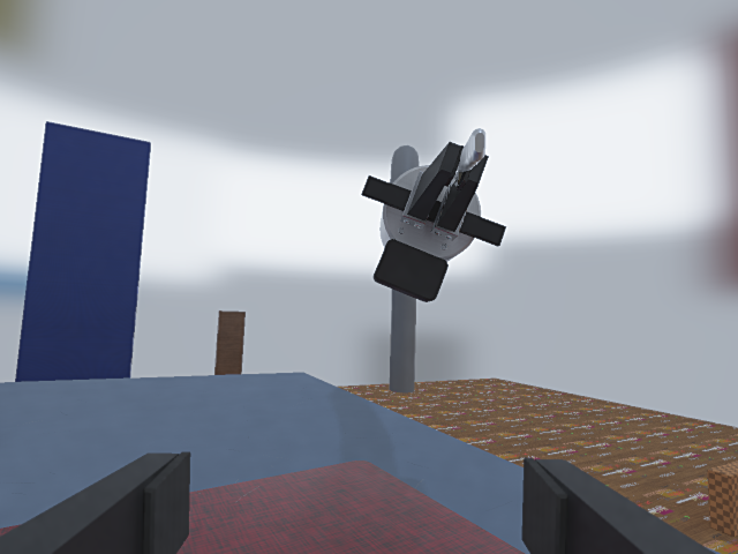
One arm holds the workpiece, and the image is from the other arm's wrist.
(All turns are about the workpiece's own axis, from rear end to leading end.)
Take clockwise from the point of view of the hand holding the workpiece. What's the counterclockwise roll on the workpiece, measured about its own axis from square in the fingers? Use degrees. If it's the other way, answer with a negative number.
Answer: -20.6
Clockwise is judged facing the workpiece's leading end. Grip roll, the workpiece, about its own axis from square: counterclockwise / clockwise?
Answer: counterclockwise
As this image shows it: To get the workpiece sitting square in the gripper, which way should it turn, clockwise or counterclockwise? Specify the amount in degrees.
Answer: clockwise, 20.6°
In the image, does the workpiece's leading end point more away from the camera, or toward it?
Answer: toward
